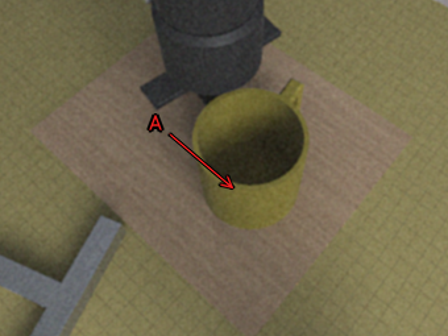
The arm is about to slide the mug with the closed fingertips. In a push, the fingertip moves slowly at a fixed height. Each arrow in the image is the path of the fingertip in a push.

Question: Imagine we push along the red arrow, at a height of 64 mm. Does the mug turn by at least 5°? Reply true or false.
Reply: true
